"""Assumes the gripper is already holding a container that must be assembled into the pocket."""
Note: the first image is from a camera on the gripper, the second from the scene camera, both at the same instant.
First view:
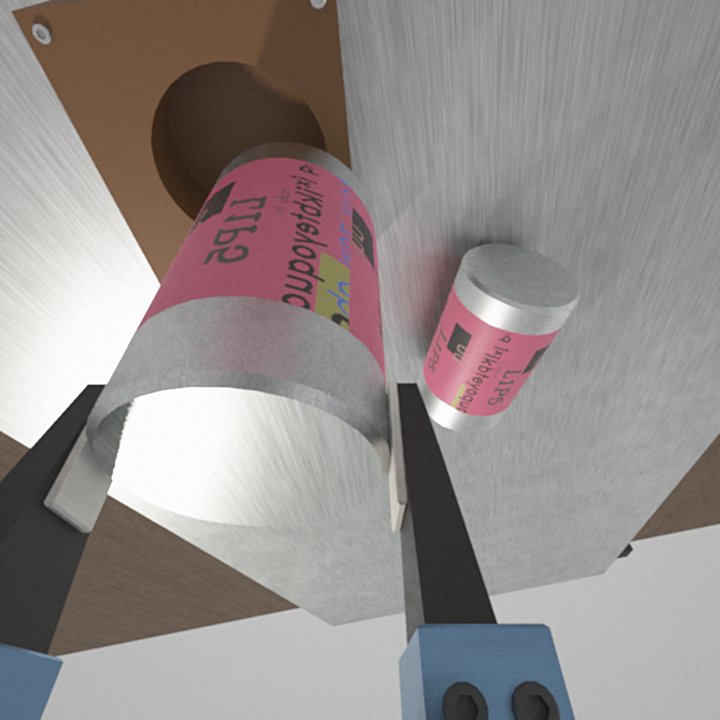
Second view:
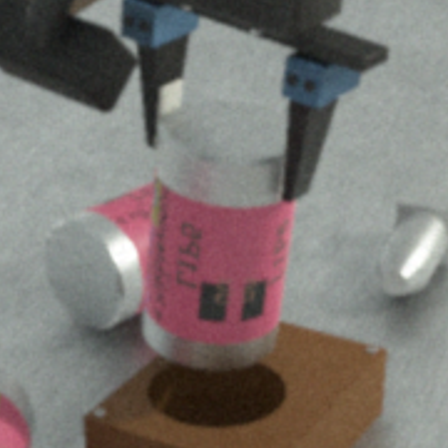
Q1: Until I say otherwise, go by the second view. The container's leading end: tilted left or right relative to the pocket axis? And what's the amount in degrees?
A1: 6° left

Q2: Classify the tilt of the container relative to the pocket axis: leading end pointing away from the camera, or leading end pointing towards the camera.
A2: away

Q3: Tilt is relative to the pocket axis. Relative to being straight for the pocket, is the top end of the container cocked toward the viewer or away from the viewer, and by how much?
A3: Toward the viewer, 4°

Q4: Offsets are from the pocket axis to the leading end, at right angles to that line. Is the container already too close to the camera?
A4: No

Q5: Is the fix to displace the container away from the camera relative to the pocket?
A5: No
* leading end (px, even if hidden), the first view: [294, 227]
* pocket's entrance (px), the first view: [244, 165]
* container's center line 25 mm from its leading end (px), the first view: [287, 263]
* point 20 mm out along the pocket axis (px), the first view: [240, 188]
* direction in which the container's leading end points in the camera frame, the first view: [0.00, -0.74, 0.68]
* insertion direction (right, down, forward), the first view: [-0.12, -0.73, 0.68]
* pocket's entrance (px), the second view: [217, 390]
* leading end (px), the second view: [209, 335]
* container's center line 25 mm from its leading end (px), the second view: [214, 289]
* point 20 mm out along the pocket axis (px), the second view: [216, 351]
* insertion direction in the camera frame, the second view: [-0.01, 0.84, 0.54]
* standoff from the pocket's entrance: 14.9 mm
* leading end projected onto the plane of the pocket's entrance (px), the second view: [209, 363]
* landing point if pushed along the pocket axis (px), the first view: [294, 209]

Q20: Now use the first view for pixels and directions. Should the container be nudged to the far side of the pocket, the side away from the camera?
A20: No

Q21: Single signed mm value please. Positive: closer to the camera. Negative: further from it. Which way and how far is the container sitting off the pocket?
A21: -13.9

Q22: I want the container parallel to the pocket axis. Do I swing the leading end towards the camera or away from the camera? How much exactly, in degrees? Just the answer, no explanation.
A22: 2° away

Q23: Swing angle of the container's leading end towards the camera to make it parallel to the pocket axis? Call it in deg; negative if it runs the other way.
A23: -2
